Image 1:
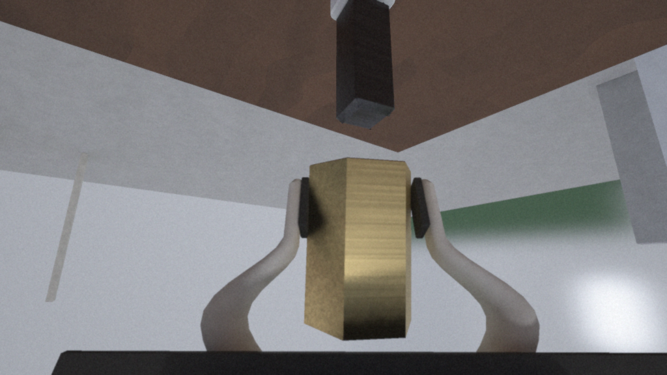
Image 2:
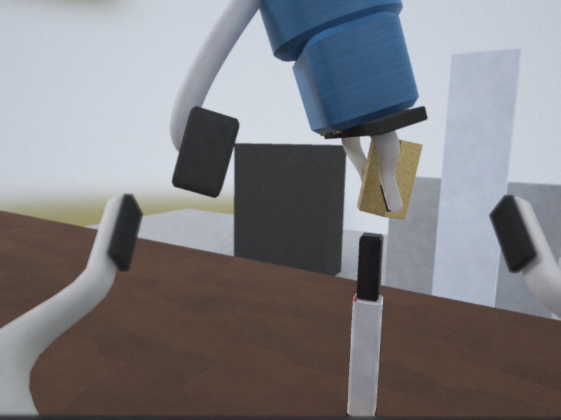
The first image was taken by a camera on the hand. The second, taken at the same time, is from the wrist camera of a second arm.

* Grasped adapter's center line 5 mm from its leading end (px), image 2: [382, 204]

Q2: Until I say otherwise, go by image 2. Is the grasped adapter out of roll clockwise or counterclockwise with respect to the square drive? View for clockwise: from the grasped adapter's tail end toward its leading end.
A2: Counterclockwise

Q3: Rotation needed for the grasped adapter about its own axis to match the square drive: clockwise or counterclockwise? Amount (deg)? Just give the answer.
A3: 14 degrees clockwise
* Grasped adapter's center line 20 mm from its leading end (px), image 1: [360, 238]
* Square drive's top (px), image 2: [371, 234]

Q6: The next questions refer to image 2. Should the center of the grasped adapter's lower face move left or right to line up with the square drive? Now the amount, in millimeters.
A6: 4.0 mm left

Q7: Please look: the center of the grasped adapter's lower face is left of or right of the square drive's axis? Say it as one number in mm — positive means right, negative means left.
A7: 4.0
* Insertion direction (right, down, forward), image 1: [0.00, -0.96, 0.27]
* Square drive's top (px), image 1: [364, 119]

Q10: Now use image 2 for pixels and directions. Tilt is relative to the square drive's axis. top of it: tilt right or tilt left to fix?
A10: left
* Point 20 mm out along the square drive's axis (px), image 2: [373, 201]
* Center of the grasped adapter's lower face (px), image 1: [361, 167]
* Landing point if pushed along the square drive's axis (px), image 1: [361, 126]
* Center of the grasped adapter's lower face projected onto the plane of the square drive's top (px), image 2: [378, 234]
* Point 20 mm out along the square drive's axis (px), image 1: [366, 187]
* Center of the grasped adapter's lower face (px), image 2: [380, 212]

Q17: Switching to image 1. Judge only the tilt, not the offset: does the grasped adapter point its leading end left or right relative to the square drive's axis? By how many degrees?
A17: 2 degrees right

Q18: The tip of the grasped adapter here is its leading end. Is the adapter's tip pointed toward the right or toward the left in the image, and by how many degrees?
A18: Toward the right, 2°
